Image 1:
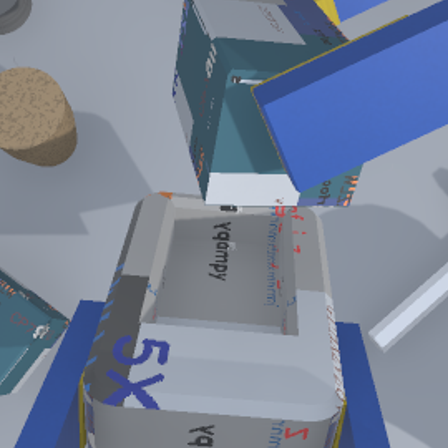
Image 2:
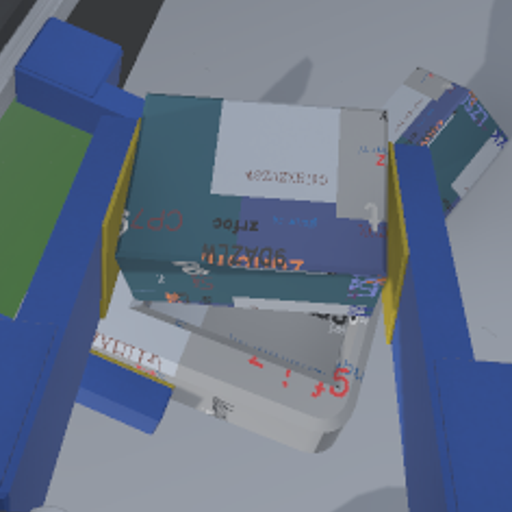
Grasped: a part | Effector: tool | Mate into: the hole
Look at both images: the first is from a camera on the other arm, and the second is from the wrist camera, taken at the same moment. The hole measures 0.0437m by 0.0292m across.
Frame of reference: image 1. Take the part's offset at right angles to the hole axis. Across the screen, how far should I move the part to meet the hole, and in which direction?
3.3 mm to the left

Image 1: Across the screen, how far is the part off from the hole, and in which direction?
3.3 mm to the right

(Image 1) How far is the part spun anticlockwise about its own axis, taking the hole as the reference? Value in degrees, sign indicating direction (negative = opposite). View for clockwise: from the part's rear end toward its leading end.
15

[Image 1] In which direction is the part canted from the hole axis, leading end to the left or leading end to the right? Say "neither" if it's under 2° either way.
Left

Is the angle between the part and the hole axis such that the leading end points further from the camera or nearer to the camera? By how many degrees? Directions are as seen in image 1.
Further, 1°

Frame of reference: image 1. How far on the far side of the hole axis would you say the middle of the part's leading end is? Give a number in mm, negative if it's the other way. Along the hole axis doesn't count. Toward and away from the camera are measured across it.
-0.2
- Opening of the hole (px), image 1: (225, 257)
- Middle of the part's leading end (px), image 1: (251, 147)
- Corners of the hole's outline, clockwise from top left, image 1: (175, 200), (283, 211), (288, 328), (150, 316)
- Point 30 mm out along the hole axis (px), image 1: (236, 147)
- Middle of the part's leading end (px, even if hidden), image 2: (260, 231)
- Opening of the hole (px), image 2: (260, 272)
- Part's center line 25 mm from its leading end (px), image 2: (259, 182)
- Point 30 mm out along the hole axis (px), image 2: (267, 217)
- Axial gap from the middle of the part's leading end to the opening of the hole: 30.4 mm
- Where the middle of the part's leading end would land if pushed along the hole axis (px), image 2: (253, 286)
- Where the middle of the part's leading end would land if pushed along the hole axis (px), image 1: (239, 259)

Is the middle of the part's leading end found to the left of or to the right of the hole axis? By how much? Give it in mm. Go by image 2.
Left, 1.0 mm
